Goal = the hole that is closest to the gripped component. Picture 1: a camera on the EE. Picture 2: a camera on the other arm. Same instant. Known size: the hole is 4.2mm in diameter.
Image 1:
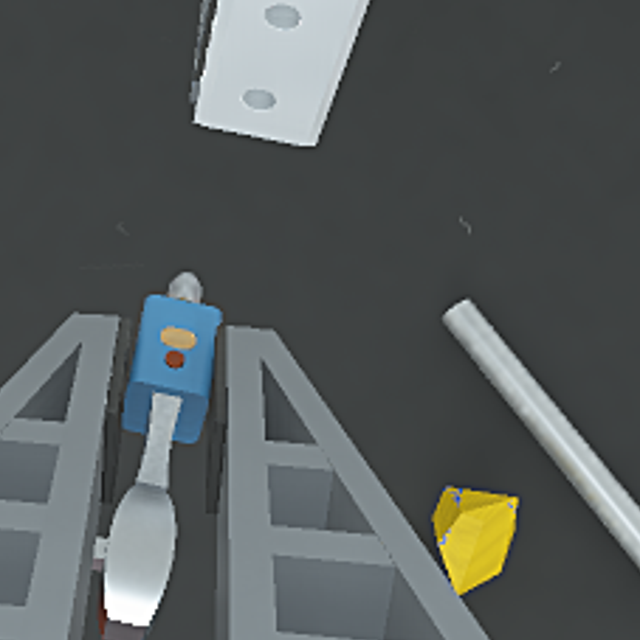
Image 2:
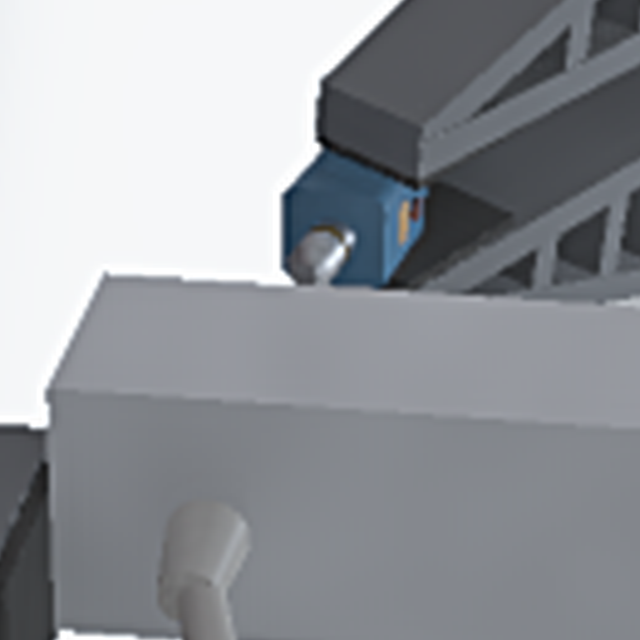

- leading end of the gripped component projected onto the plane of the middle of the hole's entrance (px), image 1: x=221, y=94

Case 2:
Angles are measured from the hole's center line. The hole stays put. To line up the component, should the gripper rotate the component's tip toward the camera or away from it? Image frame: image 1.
Rotate the tip 12° toward the camera.

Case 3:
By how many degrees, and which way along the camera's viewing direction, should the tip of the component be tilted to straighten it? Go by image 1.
12° toward the camera

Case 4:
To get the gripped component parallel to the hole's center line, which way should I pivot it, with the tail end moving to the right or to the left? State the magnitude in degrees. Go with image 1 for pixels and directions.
0°

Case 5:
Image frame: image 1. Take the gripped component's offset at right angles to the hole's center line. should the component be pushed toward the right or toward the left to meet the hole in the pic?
toward the right

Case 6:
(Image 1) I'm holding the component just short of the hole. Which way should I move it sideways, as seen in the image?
Right.
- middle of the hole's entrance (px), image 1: x=258, y=100
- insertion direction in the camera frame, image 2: [-0.09, 0.37, -0.93]
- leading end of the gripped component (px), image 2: x=303, y=275
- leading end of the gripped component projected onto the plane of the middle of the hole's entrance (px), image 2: x=247, y=460
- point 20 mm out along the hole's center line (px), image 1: x=237, y=234
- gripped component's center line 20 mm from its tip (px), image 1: x=160, y=427
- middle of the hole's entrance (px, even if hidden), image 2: x=251, y=396
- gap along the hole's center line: 26.9 mm
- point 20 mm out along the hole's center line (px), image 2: x=295, y=259
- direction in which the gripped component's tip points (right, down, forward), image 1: [0.18, -0.65, 0.74]
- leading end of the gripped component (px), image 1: x=187, y=278
